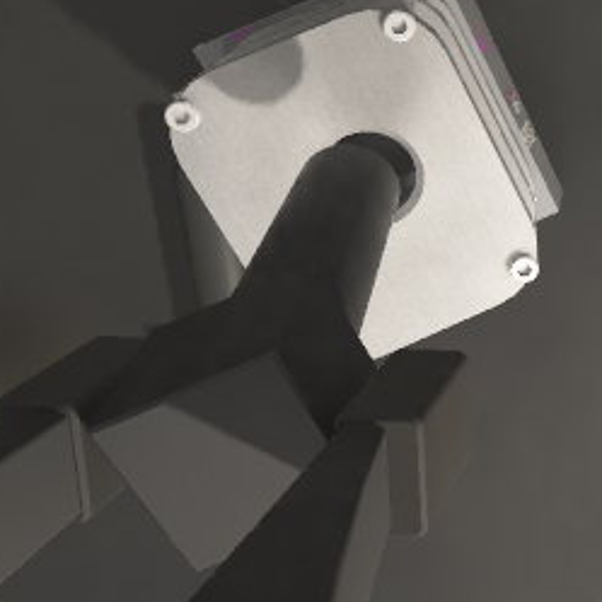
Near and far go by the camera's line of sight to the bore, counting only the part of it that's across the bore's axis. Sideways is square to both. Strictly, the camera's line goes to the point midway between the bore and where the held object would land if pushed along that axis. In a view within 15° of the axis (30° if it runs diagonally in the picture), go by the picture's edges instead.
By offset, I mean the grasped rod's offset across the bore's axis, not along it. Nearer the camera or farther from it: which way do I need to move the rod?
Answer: Farther from it.
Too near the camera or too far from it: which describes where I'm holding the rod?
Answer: Too near the camera.
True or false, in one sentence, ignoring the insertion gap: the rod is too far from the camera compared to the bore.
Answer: False, it is not too far from the camera.
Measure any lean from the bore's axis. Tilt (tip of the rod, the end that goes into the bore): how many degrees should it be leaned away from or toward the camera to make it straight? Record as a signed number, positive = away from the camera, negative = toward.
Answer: 2.9°
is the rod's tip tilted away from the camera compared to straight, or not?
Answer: no
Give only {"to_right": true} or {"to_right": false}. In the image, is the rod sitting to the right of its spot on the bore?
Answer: {"to_right": false}
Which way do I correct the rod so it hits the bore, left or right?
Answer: right
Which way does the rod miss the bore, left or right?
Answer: left
